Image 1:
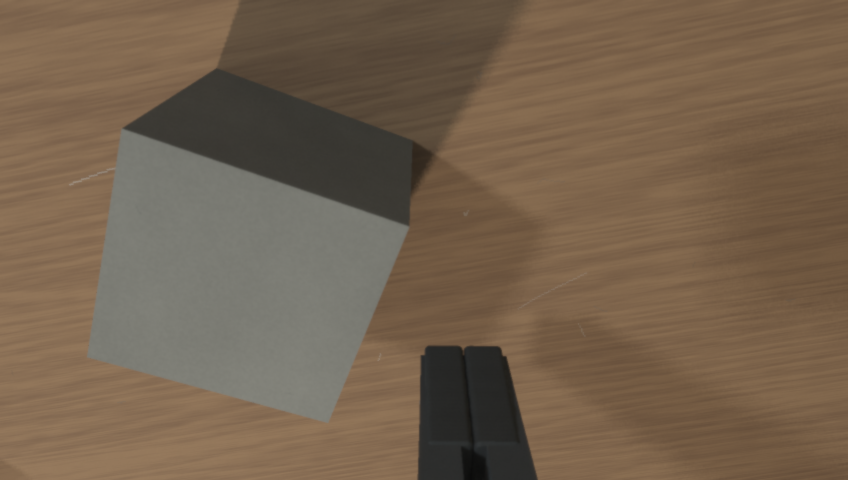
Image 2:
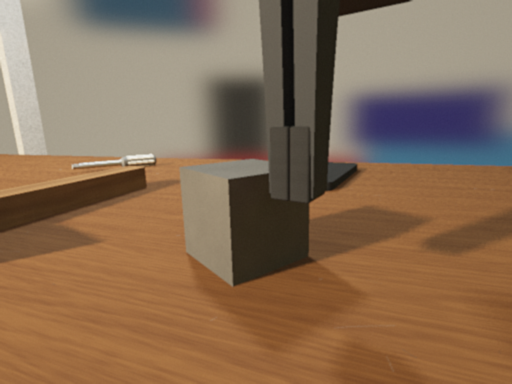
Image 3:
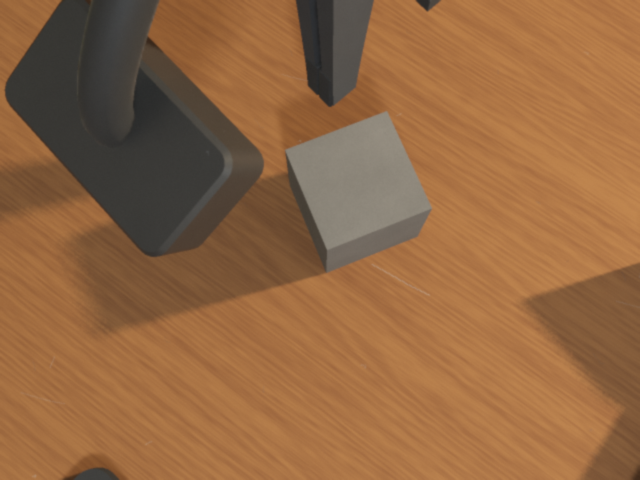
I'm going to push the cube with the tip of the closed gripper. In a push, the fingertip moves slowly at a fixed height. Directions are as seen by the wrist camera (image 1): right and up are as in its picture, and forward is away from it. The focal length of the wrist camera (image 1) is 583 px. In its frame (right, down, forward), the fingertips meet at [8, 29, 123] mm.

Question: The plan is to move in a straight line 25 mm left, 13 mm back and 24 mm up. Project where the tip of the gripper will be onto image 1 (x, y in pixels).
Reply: [331, 262]

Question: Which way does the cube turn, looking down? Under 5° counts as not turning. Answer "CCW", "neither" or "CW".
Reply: CCW
